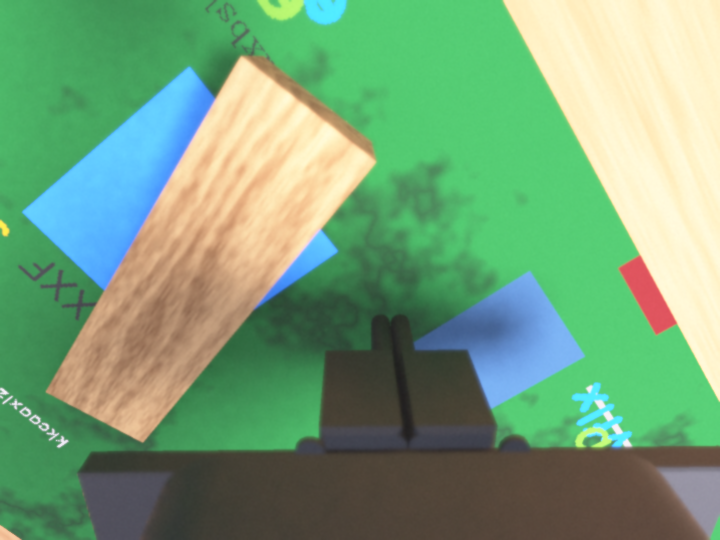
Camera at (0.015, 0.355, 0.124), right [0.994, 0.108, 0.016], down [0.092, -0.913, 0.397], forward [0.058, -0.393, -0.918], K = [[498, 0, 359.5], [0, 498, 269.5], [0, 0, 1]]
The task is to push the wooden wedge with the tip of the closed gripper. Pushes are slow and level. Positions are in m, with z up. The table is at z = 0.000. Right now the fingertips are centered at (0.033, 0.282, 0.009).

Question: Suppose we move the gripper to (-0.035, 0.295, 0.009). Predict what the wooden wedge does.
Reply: It slides, and turns clockwise by about 40° (seen from above).
